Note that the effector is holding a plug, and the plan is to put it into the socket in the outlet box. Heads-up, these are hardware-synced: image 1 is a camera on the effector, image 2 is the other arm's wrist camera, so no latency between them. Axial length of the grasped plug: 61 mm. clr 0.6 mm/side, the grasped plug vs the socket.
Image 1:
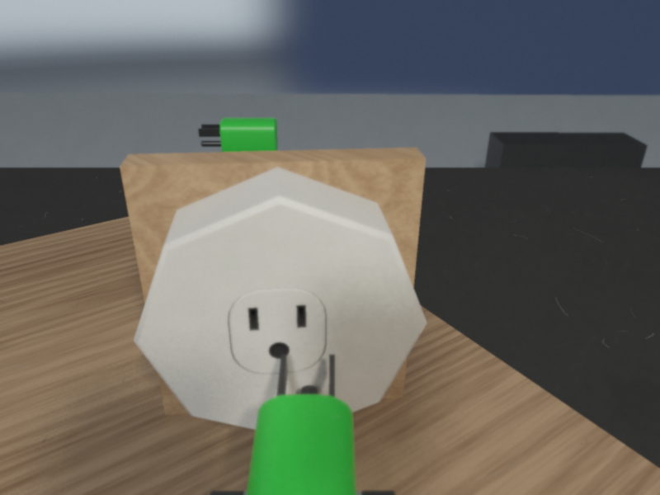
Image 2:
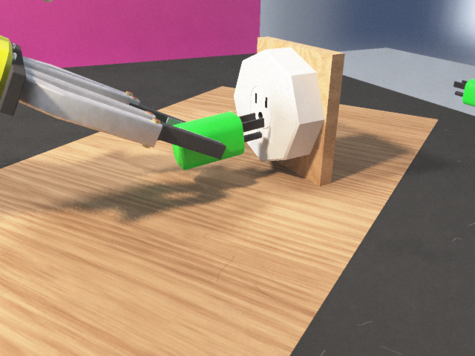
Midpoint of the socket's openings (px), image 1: [278, 333]
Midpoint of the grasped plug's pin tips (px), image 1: [308, 374]
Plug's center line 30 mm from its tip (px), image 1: [303, 476]
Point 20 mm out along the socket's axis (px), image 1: [280, 384]
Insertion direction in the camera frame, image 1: [-0.11, -0.46, 0.88]
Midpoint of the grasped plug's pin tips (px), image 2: [260, 126]
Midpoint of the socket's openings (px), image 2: [260, 107]
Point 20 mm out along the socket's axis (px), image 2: [236, 111]
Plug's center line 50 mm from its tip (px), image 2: [192, 144]
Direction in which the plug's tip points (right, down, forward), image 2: [0.90, -0.27, 0.34]
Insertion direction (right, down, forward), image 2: [0.86, -0.21, 0.47]
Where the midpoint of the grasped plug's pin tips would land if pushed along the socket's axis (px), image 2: [266, 125]
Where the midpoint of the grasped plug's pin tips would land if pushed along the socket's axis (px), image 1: [307, 362]
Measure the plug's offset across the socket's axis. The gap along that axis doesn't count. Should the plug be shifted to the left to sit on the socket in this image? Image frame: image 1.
Yes
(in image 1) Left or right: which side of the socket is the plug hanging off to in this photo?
right
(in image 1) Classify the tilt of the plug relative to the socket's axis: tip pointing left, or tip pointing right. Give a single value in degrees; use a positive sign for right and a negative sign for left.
6
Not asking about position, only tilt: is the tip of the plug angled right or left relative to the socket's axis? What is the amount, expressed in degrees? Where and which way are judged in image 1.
Right, 6 degrees
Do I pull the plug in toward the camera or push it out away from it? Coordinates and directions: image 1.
Pull it in toward the camera, 11 mm.
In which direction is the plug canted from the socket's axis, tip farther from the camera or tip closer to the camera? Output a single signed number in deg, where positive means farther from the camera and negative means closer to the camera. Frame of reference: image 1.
-6
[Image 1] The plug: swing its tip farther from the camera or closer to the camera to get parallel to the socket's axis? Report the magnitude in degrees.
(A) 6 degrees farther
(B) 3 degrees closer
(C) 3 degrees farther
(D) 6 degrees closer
A
